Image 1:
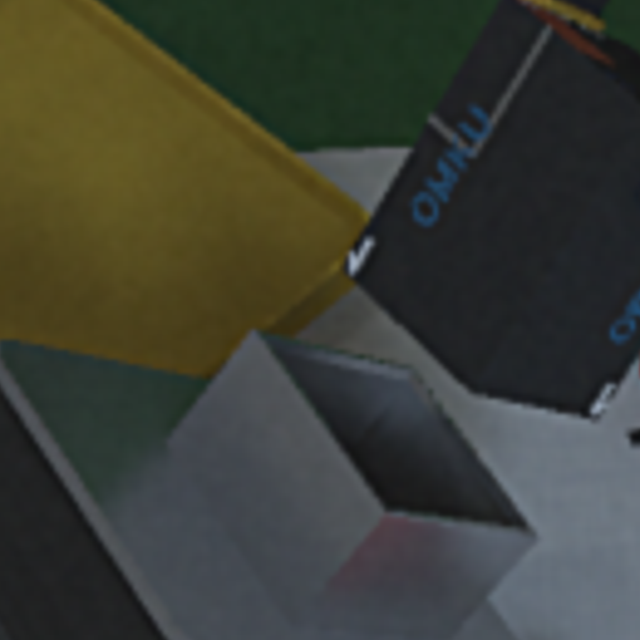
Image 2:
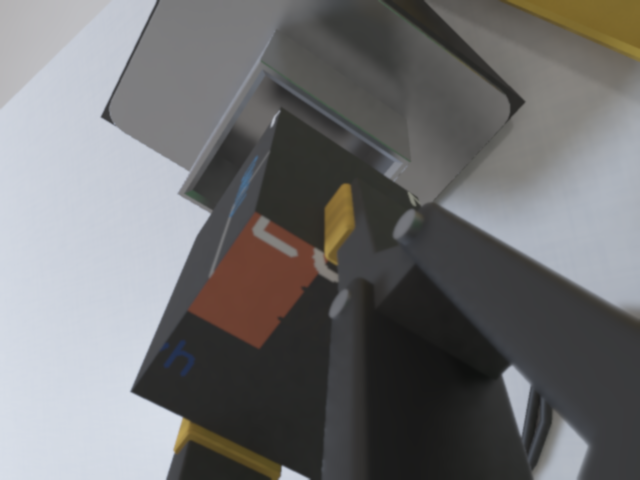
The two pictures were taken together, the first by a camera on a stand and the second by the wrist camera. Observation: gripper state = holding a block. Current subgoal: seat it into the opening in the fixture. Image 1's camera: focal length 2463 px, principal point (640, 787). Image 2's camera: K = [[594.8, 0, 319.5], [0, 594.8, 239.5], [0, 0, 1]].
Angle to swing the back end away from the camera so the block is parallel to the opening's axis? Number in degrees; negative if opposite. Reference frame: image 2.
8
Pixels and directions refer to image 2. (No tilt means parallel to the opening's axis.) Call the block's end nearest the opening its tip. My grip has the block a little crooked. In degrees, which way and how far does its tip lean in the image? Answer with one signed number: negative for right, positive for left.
3°
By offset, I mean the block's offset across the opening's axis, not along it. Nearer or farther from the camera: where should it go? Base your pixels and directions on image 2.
farther
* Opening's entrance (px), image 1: (400, 435)
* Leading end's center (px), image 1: (470, 346)
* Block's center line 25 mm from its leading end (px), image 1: (523, 261)
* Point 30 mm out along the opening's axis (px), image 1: (473, 347)
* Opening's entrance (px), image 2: (289, 178)
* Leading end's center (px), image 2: (305, 216)
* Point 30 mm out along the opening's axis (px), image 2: (278, 222)
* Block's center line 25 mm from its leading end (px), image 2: (303, 252)
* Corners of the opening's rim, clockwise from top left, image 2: (264, 77), (394, 164), (310, 263), (191, 192)
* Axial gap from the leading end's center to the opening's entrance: 26.7 mm
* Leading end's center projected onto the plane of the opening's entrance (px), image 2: (312, 178)
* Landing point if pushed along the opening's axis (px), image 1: (406, 423)
